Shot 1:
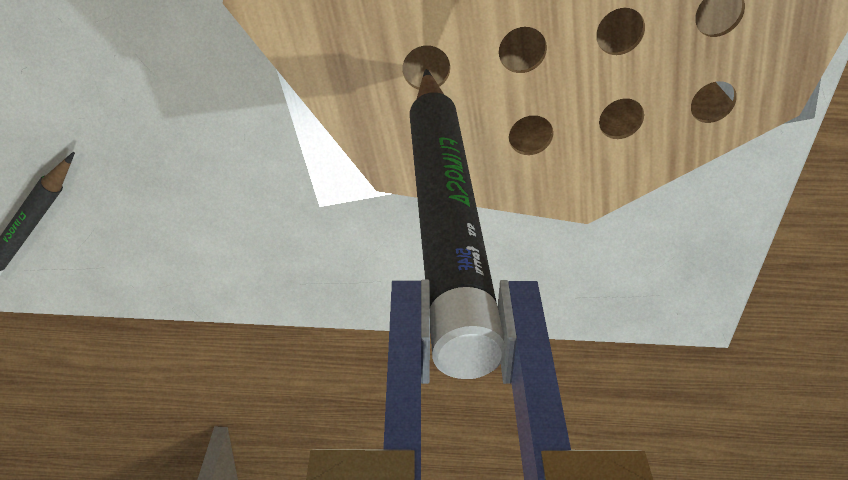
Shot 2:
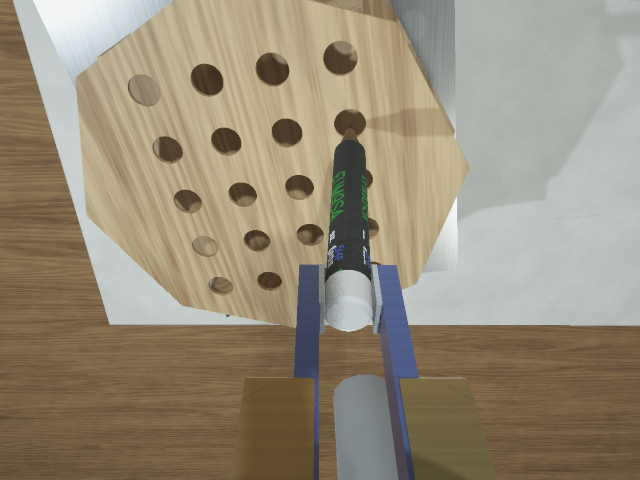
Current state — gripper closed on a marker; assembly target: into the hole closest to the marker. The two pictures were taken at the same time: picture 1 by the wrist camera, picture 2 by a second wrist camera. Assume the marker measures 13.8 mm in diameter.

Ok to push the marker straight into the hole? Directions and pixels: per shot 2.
Yes. It's lined up and straight, so guide it straight in.
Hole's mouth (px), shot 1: [426, 68]
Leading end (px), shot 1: [426, 71]
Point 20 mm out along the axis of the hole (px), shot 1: [430, 95]
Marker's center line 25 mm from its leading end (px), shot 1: [431, 105]
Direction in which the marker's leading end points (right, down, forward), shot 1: [-0.06, -0.60, 0.80]
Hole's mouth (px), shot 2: [350, 124]
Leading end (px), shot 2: [350, 125]
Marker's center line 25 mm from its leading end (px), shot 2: [349, 148]
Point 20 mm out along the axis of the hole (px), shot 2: [349, 142]
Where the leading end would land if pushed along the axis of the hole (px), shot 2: [350, 124]
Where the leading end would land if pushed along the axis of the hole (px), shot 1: [426, 68]
